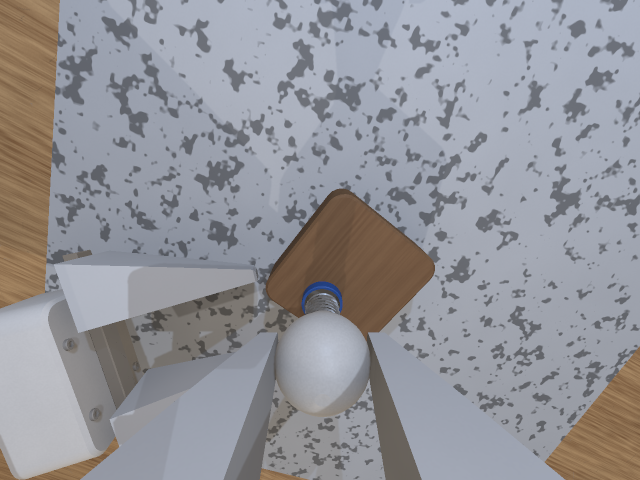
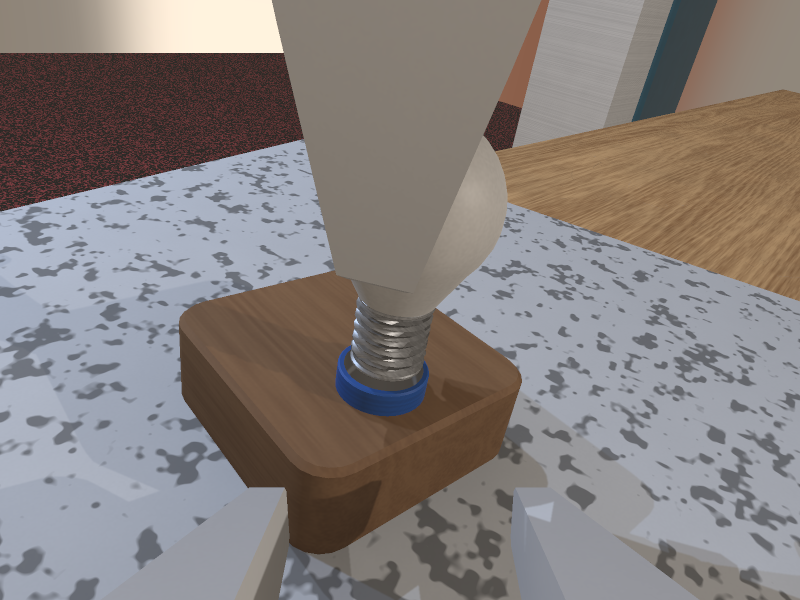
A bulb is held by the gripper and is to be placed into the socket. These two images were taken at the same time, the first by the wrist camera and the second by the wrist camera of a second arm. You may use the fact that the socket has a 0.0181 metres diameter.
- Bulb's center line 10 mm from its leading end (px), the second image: [392, 322]
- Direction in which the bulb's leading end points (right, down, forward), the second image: [-0.15, 0.85, 0.50]
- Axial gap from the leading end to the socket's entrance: 1.4 mm
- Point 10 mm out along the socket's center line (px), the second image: [390, 328]
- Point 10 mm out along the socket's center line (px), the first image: [322, 316]
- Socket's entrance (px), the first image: [322, 305]
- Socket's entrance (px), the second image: [384, 365]
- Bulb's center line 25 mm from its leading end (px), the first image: [322, 338]
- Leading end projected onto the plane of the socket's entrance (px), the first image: [322, 305]

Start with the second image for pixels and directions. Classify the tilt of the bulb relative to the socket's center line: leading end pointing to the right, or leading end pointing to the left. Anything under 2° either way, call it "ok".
ok
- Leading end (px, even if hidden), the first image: [322, 307]
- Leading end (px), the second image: [386, 359]
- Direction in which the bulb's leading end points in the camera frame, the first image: [0.00, -0.30, 0.95]
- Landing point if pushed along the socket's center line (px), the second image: [385, 364]
